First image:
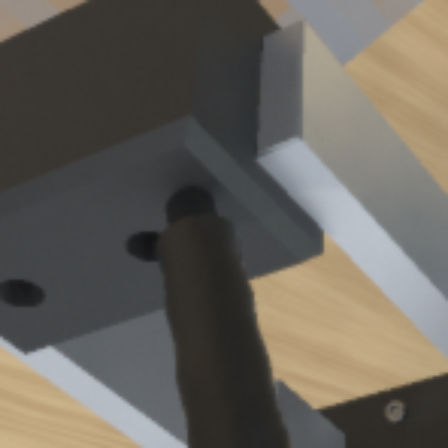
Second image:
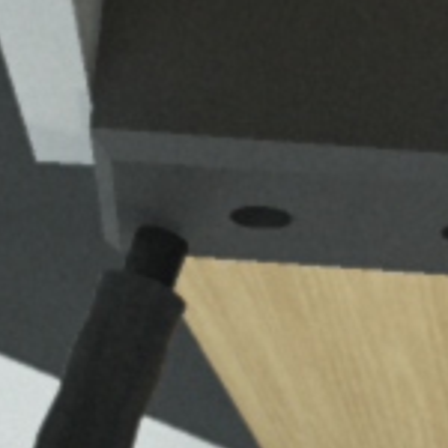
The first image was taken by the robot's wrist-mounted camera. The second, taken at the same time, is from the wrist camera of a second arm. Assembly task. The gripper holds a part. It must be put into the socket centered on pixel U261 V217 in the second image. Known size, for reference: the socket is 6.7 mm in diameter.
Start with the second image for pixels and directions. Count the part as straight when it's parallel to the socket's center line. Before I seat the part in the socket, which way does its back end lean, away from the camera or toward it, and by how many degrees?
Toward the camera, by 2 degrees.

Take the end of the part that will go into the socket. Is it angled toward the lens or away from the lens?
Away from the lens

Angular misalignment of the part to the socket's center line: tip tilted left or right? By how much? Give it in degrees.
Right, 15 deg

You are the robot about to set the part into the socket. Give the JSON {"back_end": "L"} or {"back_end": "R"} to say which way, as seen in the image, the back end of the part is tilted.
{"back_end": "L"}

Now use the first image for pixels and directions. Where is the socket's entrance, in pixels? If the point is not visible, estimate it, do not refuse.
(151, 246)

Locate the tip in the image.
(189, 204)

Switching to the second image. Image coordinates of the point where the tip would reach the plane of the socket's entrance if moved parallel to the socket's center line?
(164, 230)

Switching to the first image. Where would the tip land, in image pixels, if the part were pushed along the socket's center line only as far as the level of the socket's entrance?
(190, 198)

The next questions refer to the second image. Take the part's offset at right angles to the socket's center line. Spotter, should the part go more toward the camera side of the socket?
Yes

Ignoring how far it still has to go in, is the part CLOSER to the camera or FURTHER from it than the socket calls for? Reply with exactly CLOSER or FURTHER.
FURTHER

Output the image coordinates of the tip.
(163, 237)

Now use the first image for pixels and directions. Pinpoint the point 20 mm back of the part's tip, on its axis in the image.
(217, 342)

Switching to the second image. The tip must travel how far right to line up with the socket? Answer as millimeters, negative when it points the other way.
10.1

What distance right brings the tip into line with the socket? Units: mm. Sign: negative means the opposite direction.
10.1

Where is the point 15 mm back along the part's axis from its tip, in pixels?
(114, 366)

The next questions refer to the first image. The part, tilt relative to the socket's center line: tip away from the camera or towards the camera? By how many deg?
Away, 8 deg

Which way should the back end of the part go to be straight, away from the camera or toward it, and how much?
Away from the camera, 8 degrees.
